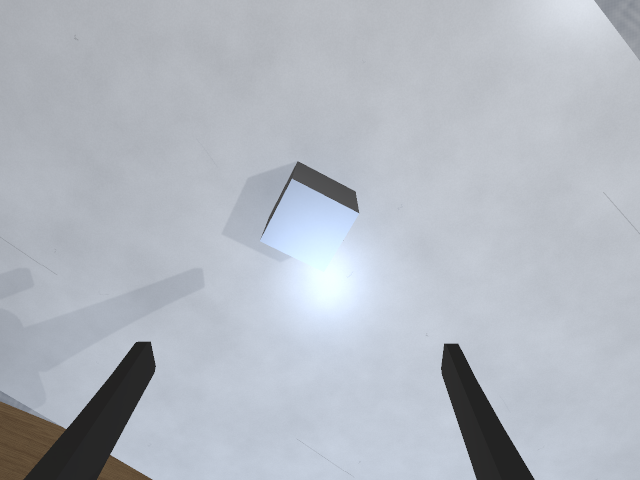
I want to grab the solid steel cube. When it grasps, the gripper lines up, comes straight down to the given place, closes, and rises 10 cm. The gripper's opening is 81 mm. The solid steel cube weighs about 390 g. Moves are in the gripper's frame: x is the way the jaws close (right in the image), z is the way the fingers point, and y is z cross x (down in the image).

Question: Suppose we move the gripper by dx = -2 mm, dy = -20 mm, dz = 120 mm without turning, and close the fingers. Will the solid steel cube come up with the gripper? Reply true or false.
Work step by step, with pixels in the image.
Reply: Open fingertips: [231, 175] and [387, 175]
Their height above the table: 17 mm
Way in: clear.
The fingers overlap it by 20 mm from their tips.
They meet a corner or a slope.
That's too steep for friction to hold.
Answer: false
